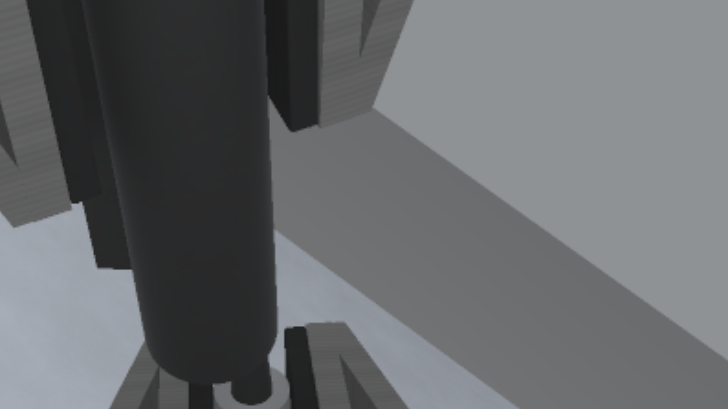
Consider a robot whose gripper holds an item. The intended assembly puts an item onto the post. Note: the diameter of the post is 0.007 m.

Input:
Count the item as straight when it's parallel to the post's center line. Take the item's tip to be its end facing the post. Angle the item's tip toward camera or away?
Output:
toward

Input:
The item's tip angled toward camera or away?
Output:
away

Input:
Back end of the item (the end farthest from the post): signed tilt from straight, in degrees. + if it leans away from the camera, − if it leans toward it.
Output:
-14°

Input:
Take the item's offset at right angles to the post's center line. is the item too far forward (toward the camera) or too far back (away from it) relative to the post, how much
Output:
too far forward, 3 mm

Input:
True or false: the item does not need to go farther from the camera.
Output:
False

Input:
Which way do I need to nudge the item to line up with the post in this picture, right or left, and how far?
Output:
Right, 3 mm

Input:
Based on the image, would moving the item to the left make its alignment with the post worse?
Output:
Yes

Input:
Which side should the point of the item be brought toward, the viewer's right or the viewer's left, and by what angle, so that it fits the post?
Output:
The viewer's left, 2°

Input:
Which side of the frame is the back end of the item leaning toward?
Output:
Left

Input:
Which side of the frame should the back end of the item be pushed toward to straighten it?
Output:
Right
